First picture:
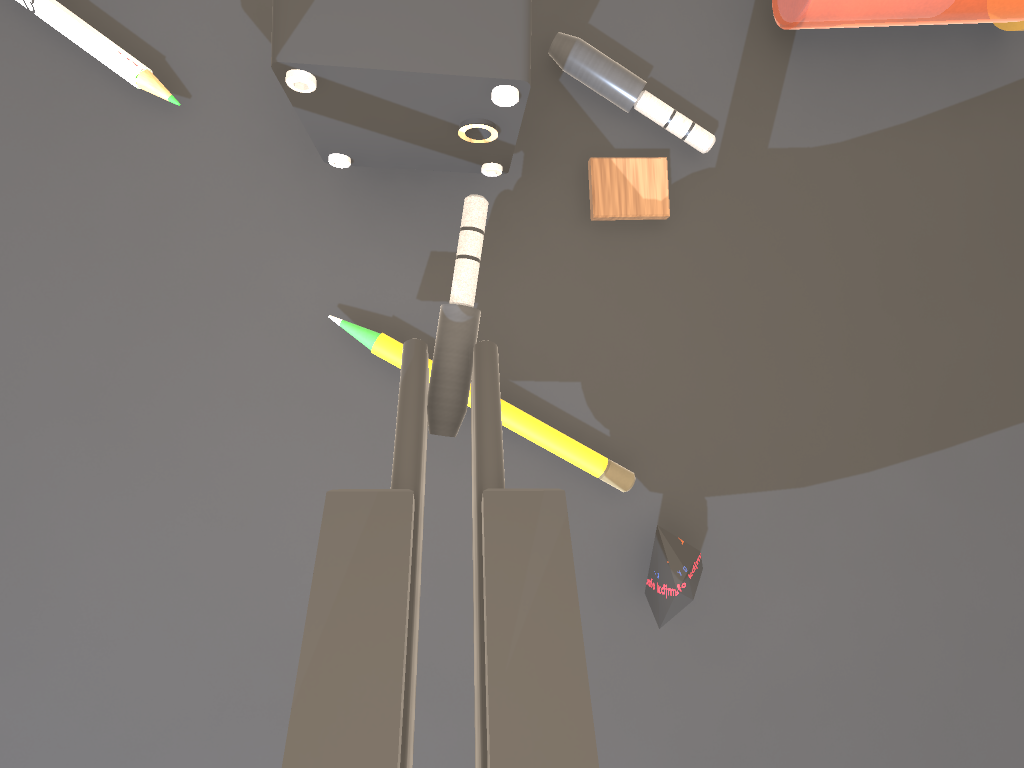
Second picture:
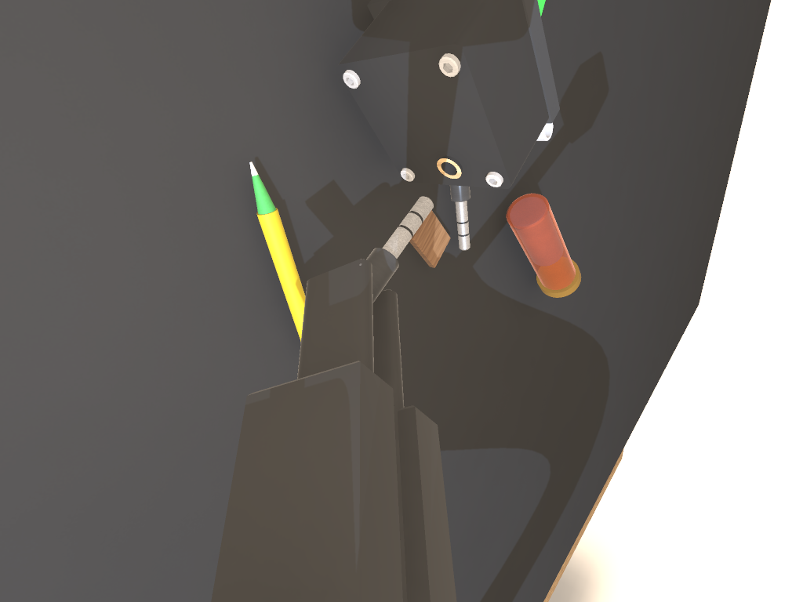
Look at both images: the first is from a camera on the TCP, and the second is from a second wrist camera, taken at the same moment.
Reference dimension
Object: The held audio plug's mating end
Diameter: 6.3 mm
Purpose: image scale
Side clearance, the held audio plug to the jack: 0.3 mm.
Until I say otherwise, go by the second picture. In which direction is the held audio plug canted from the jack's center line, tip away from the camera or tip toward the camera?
away
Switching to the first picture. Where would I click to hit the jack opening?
(478, 133)
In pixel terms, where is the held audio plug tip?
(477, 197)
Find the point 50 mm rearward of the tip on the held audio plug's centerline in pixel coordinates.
(449, 384)
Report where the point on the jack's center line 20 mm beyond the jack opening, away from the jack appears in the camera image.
(476, 209)
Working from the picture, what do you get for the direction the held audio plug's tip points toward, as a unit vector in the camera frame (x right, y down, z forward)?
[0.14, -0.99, 0.07]
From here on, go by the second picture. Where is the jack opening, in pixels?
(449, 168)
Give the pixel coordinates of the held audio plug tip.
(427, 201)
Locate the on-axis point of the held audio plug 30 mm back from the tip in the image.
(386, 258)
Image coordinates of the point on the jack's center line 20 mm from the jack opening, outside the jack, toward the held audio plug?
(424, 208)
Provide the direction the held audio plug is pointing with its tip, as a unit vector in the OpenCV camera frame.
[0.51, -0.76, 0.41]
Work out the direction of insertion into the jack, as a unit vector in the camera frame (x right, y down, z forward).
[0.49, -0.82, 0.29]
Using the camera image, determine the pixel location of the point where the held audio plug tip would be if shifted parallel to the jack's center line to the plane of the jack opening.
(447, 168)
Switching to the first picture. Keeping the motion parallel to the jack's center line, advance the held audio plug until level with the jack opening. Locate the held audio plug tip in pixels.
(478, 134)
